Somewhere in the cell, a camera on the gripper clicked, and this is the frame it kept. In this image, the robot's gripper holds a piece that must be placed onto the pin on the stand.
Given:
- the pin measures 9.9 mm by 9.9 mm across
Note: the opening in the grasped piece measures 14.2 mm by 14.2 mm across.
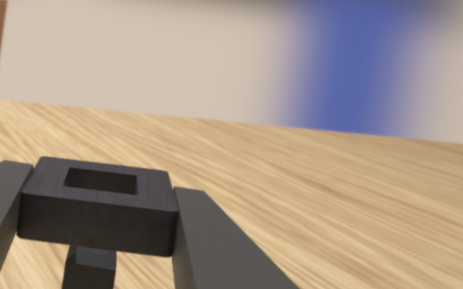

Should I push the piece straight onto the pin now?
Not yet. Tilt the piece's top 2.3° right, pivoting on its lower end. Then slide it straight on.
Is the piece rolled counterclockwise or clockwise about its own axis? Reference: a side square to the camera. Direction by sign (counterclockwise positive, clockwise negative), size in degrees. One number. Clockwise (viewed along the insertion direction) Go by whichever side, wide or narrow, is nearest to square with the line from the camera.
-0.6
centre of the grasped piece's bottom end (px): [97, 222]
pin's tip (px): [93, 246]
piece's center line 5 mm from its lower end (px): [99, 197]
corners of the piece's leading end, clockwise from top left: [37, 192], [163, 208], [173, 259], [14, 239]
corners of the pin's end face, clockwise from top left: [79, 239], [108, 244], [107, 254], [77, 249]
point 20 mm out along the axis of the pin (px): [107, 148]
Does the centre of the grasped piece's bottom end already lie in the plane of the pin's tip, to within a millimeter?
no
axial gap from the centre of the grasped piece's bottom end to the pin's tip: 5.1 mm
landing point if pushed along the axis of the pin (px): [93, 247]
